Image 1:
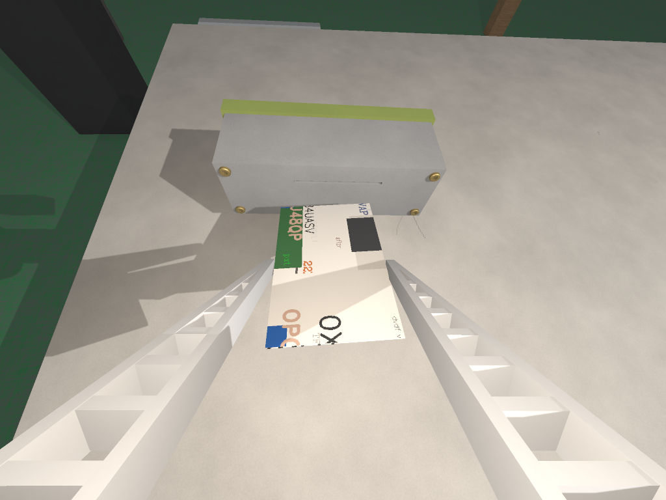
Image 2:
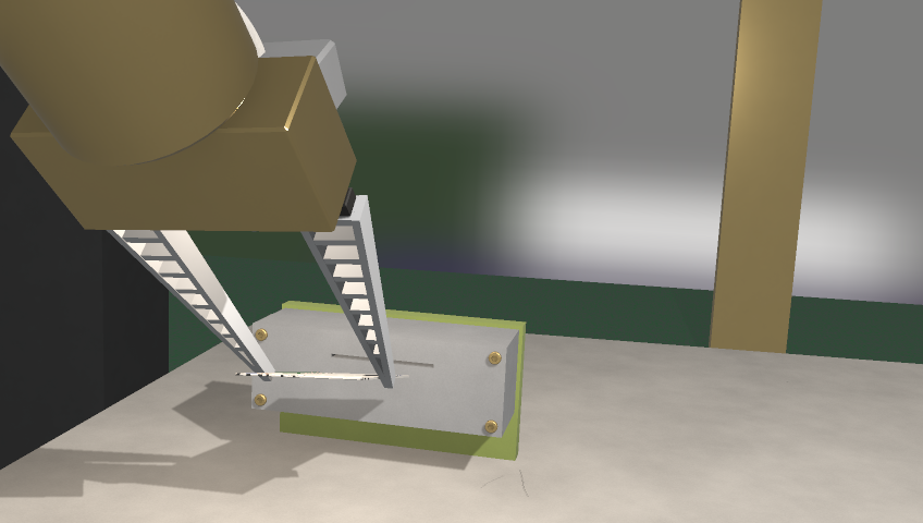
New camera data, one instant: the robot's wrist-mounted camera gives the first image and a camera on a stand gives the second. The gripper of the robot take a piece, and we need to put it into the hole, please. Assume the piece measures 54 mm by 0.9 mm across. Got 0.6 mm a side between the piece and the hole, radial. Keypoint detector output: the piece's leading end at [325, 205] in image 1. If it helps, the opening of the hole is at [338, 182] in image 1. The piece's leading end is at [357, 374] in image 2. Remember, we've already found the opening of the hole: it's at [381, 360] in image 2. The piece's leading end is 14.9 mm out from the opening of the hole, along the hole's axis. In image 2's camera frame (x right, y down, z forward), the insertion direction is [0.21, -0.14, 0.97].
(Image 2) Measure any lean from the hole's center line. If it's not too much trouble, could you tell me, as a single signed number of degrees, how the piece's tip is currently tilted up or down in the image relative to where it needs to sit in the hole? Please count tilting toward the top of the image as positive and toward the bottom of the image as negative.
-14°

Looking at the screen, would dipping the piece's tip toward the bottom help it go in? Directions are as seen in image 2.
No

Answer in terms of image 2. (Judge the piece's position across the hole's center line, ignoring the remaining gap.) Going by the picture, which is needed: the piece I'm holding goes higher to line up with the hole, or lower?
higher

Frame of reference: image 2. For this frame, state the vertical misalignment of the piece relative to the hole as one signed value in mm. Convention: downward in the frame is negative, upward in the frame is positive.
-3.9 mm

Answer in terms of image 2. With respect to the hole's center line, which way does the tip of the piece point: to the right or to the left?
left

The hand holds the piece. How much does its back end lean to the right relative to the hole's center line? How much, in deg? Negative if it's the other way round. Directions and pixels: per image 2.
2

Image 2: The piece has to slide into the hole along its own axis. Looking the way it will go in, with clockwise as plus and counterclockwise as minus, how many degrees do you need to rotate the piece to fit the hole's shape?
+4°

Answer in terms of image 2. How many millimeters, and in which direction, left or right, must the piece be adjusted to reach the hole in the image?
8.6 mm, right
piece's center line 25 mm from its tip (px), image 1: [327, 234]
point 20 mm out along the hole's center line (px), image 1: [340, 208]
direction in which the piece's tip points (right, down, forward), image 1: [-0.07, -0.74, 0.67]
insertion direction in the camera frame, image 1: [-0.04, -0.88, 0.47]
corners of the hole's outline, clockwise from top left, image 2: [331, 353], [433, 364], [433, 368], [331, 357]
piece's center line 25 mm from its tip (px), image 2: [342, 375]
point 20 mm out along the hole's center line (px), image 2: [370, 370]
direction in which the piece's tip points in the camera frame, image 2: [0.18, 0.11, 0.98]
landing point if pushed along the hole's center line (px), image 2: [366, 367]
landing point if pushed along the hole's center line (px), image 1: [324, 187]
